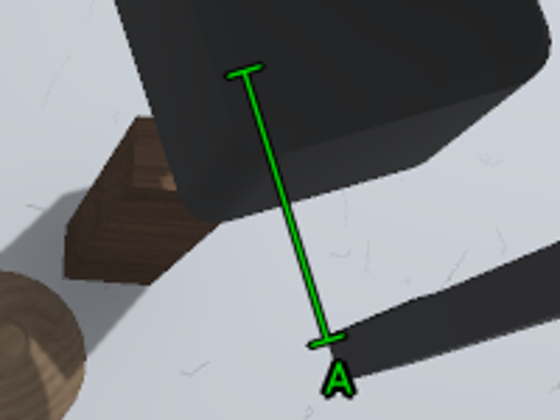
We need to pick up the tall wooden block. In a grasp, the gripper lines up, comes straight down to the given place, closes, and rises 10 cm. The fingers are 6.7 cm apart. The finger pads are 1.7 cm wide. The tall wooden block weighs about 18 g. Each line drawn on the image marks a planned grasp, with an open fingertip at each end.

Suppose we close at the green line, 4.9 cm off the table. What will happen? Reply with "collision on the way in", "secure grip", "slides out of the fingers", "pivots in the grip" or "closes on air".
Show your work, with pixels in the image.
Open fingertips: (244, 71) and (327, 340)
Way in: clear.
Between the pads: nothing. They close 0.6 cm to the side of it.
Answer: closes on air
